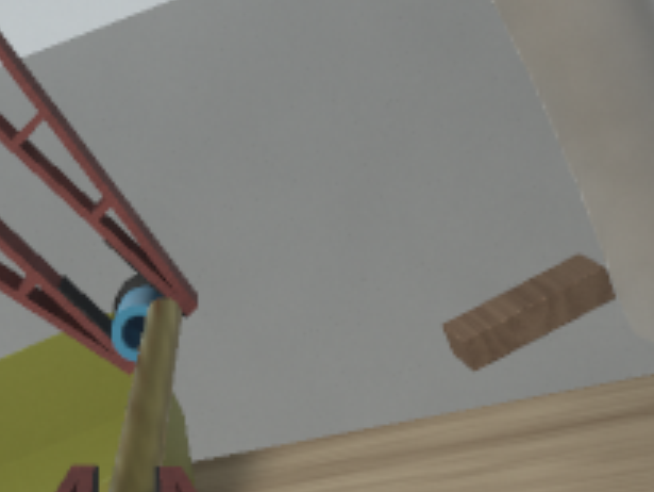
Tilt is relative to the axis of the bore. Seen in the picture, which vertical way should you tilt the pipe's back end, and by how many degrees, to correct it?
Up, 7°
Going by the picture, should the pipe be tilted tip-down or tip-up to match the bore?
tip-down
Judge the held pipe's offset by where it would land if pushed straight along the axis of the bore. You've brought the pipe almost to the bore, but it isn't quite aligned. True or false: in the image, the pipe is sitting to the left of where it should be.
False
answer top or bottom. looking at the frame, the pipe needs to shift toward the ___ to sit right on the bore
bottom
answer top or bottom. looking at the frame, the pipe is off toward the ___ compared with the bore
top
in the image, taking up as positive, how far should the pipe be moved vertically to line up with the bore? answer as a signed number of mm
-5.0 mm
